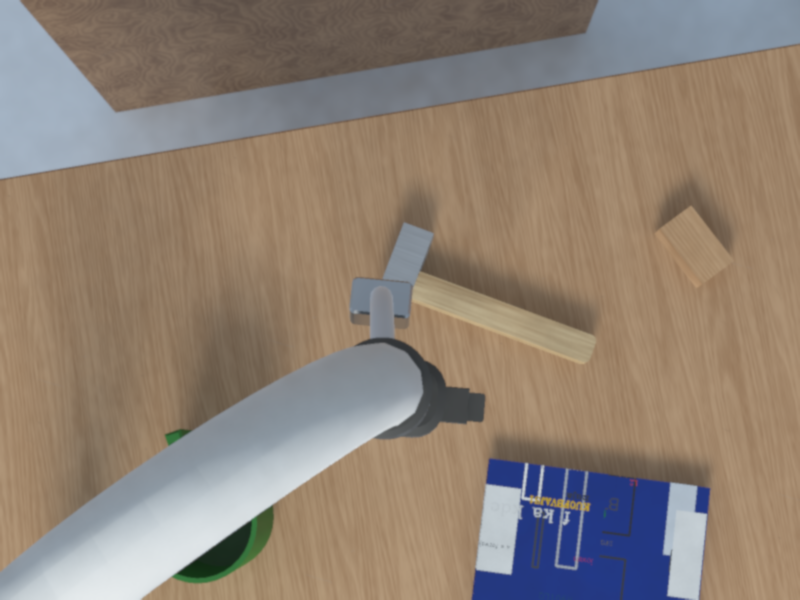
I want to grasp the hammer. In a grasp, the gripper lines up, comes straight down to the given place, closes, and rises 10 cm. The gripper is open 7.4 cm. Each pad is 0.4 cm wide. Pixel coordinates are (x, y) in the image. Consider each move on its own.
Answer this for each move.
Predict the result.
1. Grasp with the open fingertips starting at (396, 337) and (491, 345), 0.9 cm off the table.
The fingers miss it, and close on air.
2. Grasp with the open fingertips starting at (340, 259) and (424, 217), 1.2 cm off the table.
A finger catches its edge, and pushes it aside.
